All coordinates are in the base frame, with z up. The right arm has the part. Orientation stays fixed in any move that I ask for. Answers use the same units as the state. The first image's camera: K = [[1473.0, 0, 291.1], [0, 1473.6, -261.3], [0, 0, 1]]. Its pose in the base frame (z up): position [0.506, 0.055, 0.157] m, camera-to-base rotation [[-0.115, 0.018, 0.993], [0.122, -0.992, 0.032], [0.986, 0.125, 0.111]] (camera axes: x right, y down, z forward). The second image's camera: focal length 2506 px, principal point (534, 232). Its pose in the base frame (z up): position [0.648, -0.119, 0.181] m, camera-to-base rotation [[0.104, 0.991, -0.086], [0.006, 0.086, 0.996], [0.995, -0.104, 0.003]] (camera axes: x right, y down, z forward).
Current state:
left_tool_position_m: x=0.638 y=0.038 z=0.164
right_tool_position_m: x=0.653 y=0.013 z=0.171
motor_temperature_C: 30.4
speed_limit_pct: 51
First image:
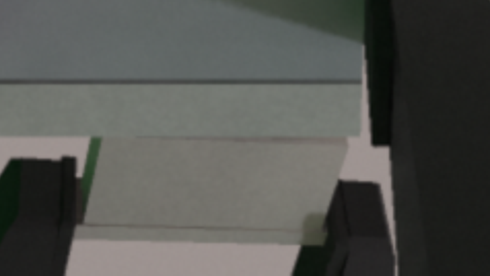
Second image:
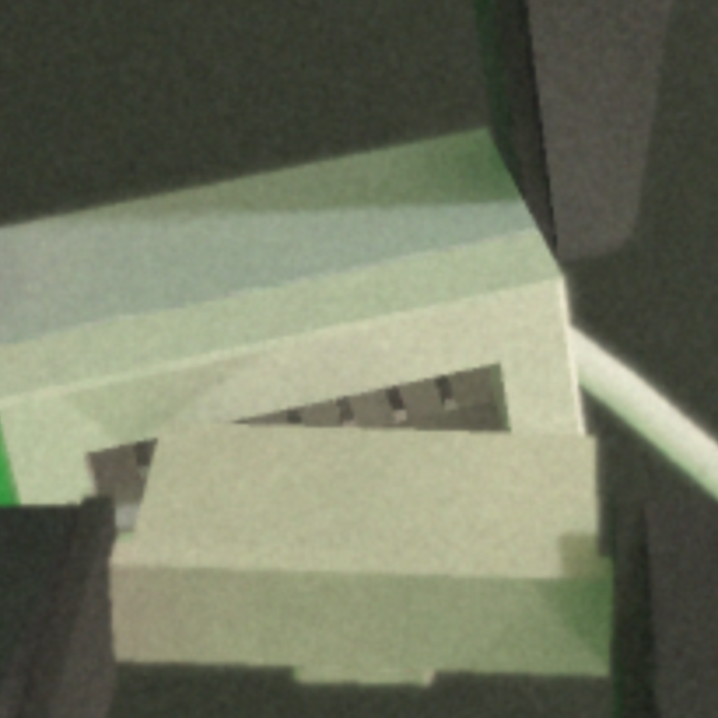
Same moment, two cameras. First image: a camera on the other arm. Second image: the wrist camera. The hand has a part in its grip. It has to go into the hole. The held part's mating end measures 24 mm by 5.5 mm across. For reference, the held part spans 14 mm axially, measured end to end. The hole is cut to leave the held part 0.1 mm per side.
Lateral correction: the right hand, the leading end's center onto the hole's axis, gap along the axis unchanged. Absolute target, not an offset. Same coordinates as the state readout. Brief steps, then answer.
Now at x=0.653 y=0.013 z=0.171
Move by x=0.001 y=0.000 z=-0.004
x: 0.653 + 0.001 = 0.654
y: 0.013 + 0.000 = 0.013
z: 0.171 - 0.004 = 0.167
Answer: x=0.654 y=0.013 z=0.167

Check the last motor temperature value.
30.4 C
